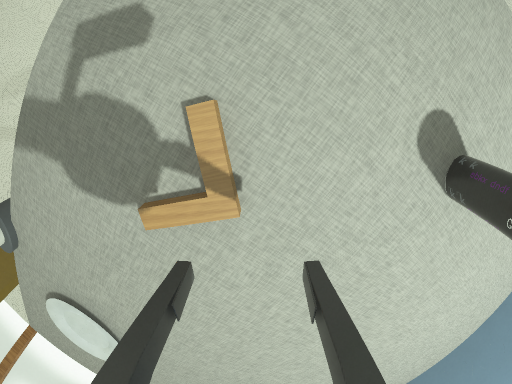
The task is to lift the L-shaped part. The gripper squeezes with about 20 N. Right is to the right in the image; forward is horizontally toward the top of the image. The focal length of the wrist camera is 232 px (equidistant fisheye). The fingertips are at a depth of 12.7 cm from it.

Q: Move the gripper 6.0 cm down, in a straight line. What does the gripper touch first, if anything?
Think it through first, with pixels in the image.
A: Path of the gripper's tip: (247, 271) to (251, 222)
Height above the table: 9.0 cm to 3.0 cm
Nothing is in the way.
Answer: Nothing

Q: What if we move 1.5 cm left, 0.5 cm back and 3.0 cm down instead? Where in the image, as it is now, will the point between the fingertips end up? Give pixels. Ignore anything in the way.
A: (228, 248)

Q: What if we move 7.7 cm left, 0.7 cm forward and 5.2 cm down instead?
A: (155, 216)
